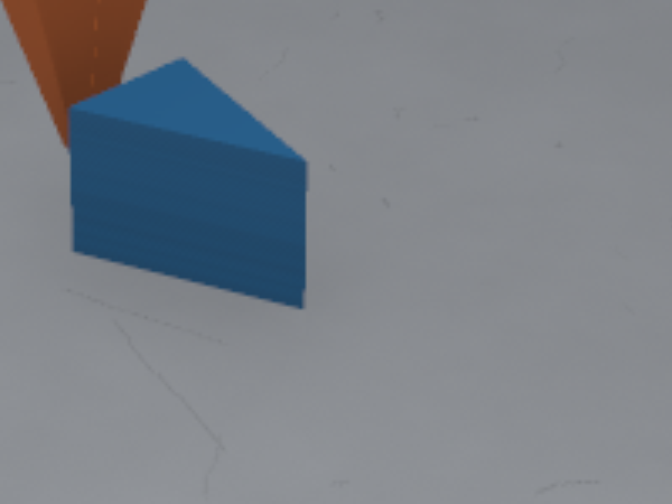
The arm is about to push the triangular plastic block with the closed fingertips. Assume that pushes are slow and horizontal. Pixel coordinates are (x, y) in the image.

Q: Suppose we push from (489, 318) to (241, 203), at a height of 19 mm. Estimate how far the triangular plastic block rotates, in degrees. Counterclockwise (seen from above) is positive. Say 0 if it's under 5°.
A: 0
